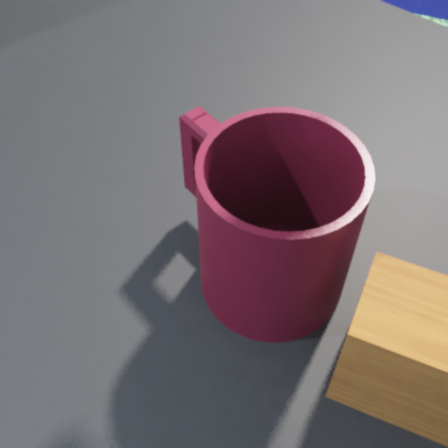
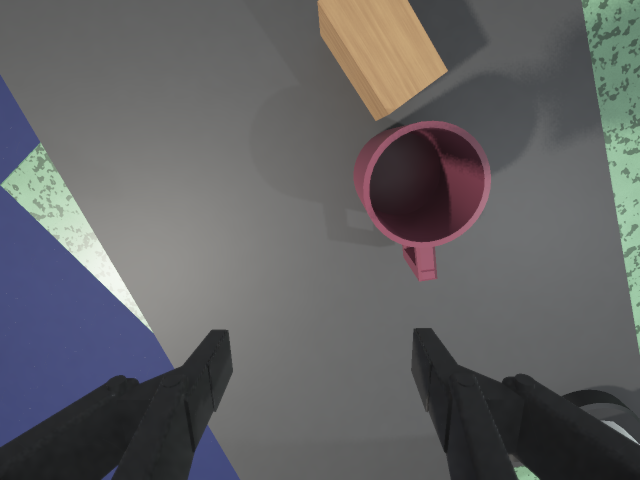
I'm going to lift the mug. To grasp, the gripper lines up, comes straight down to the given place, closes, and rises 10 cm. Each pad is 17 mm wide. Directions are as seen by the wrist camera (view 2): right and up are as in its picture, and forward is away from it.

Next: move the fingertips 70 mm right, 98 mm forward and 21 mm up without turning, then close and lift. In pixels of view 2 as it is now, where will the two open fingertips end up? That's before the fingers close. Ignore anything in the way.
(377, 269) and (478, 267)

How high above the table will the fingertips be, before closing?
70 mm

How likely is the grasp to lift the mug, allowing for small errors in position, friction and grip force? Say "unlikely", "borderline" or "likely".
borderline
